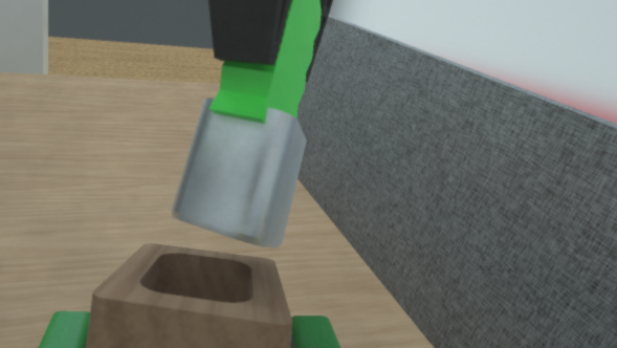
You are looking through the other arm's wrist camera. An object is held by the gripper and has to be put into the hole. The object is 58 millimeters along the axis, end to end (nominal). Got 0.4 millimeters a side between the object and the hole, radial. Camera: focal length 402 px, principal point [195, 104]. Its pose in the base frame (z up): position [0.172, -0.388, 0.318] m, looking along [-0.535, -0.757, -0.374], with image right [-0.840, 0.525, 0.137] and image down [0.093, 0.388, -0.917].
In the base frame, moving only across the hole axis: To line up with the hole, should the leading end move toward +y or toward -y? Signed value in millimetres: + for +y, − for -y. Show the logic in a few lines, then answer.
Move to the right ≈ -4.4 mm, along [-0.78, 0.62, 0.08]
Move further from the camera ≈ -2.7 mm, along [-0.58, -0.67, -0.47]
y: -4.4 × 0.62 + -2.7 × -0.67 = -0.9 mm
Answer: -0.9
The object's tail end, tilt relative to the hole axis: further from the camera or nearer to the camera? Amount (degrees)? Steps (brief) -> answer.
If it were straight, the object would be seen about 79° from end-on
It's seen about 87° from end-on
Its tail end leans 87 - 79 = 8° further from the camera, so its leading end points nearer to the camera
Answer: 8° further
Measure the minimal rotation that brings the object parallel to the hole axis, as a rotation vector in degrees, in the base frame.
[0, 12, 6]
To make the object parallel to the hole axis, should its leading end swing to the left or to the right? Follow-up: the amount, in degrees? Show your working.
Leading end at [228, 233]
30 mm back along its center line: [266, 89]
If it were straight, that would be at [241, 80]
The difference has a component of 27.0 px to the right
At about 4.89 px/mm, that's 27.0 / 4.89 = 5.5 mm
Its tail end leans asin(5.5 / 30) = 11° that way, so its leading end points to the left
Answer: 11° right
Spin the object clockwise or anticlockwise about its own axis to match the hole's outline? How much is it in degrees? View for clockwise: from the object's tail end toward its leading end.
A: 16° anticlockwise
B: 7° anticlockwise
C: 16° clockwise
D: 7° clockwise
A
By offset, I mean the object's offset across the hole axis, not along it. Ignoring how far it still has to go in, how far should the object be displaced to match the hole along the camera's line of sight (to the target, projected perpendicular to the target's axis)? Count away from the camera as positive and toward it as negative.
-2.7 mm
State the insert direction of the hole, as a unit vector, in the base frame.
[0.23, 0.42, -0.88]
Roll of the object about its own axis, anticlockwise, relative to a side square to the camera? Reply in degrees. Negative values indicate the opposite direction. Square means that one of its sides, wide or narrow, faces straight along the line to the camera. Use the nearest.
-16
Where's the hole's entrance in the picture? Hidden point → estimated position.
[200, 273]
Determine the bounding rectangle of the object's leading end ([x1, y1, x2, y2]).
[164, 215, 282, 248]
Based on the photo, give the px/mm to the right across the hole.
5.4
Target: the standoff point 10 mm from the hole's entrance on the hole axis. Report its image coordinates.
[205, 218]
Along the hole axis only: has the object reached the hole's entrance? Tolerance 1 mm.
No
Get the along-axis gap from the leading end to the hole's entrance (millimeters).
7.3
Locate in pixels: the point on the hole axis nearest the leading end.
[204, 233]
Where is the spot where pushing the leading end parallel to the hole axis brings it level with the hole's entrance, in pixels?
[224, 272]
